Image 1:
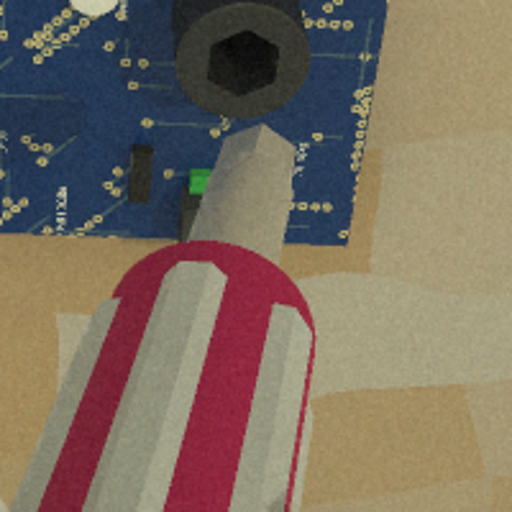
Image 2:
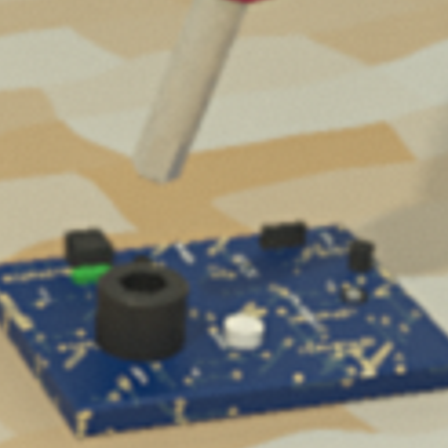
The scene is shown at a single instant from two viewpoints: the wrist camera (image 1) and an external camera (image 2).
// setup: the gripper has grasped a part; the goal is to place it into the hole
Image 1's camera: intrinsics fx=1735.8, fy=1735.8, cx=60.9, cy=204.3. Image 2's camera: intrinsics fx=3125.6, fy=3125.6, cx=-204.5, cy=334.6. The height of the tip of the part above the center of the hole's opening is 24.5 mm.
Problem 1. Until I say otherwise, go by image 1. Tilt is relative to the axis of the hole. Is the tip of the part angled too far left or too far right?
Too far right
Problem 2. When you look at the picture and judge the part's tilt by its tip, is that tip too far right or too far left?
The tip is too far right.
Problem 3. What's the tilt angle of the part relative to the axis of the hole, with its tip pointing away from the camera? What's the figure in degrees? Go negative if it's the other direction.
13
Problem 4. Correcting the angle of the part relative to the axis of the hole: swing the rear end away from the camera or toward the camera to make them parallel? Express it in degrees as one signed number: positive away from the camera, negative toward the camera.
13
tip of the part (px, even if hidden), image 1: (258, 159)
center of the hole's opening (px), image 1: (243, 63)
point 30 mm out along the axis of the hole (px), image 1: (263, 193)
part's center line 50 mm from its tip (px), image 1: (203, 356)
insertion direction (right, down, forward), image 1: [0.00, -0.58, 0.82]
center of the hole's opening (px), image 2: (143, 282)
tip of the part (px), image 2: (154, 171)
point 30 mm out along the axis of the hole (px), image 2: (152, 143)
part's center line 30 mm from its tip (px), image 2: (205, 40)
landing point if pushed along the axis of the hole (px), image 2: (146, 284)
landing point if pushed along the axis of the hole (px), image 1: (242, 56)
